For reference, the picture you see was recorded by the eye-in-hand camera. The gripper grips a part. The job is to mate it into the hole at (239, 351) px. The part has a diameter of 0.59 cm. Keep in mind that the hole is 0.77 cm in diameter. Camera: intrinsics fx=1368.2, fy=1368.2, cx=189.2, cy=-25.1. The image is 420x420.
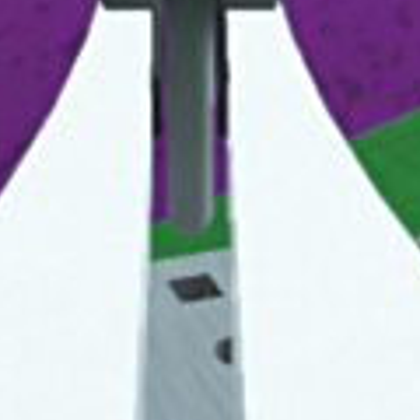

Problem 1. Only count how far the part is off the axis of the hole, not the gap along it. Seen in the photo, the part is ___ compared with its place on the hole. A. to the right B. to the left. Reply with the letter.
B
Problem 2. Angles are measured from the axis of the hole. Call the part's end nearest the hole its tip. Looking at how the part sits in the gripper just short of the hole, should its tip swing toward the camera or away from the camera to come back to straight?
Its tip should swing 21.6° toward the camera.
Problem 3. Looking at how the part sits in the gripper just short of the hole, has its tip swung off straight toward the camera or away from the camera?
Its tip has swung 21.6° away from the camera.
